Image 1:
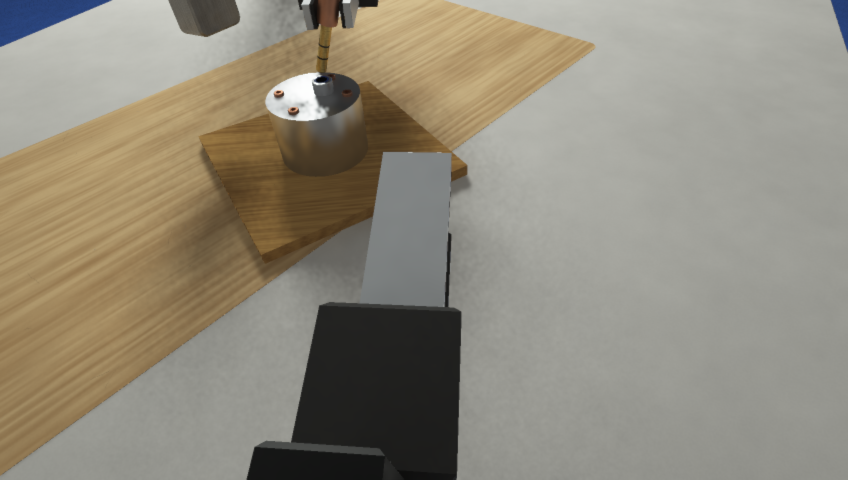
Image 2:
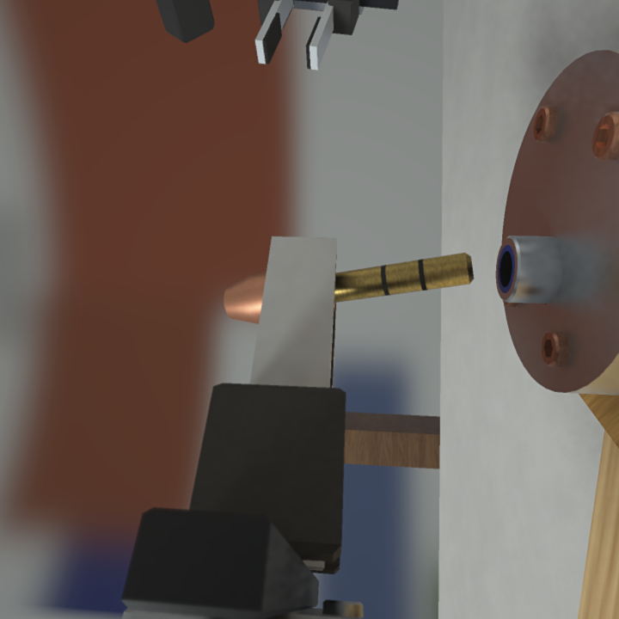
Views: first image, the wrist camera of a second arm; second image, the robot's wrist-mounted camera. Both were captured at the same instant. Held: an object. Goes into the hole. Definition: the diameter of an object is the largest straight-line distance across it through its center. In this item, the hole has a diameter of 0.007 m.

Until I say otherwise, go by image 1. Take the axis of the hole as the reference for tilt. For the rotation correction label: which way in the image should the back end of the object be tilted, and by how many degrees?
Left, 17°
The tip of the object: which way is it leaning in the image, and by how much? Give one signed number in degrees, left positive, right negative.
17°
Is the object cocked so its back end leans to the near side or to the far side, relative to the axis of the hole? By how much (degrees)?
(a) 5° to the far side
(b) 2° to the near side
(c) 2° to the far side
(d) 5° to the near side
d
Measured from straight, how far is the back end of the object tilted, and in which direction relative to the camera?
5°, toward the camera
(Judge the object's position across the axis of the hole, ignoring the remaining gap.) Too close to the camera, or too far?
Too close.
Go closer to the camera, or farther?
Farther.
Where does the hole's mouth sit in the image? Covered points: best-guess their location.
x=321, y=79
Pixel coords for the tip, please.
x=321, y=71
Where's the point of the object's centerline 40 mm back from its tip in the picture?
x=329, y=4
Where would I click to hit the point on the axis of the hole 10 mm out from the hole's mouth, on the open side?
x=318, y=64
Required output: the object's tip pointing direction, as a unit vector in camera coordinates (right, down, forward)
[-0.27, 0.66, 0.70]
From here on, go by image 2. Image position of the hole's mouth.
x=505, y=269
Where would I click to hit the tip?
x=472, y=267
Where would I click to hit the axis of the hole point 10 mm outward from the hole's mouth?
x=452, y=267
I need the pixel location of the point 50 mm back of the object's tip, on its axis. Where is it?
x=245, y=301
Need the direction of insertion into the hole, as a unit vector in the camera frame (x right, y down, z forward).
[1.00, 0.03, -0.08]
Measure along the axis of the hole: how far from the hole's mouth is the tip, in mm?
6 mm
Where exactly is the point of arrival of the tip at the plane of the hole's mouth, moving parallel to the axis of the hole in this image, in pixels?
x=503, y=268
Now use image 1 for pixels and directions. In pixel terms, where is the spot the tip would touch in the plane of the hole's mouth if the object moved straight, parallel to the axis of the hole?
x=322, y=80
